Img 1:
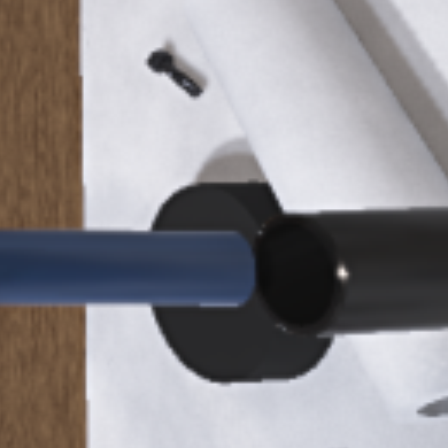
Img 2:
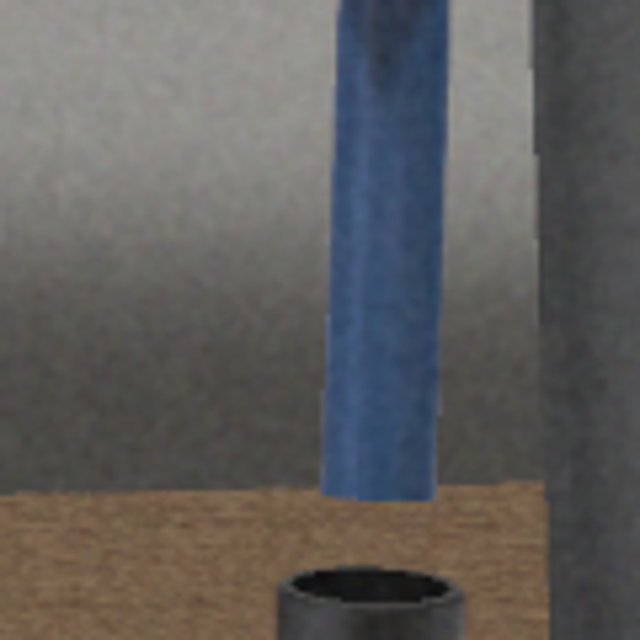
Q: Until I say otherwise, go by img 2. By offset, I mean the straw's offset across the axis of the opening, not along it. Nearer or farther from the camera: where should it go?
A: nearer
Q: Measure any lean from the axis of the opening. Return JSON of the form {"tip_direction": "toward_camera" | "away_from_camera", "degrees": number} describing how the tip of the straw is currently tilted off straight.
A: {"tip_direction": "toward_camera", "degrees": 6}
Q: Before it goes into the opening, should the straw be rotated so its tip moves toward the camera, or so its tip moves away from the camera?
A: It should be rotated so its tip moves away from the camera.
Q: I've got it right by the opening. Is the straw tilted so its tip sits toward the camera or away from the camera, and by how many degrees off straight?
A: Tip toward the camera, 6°
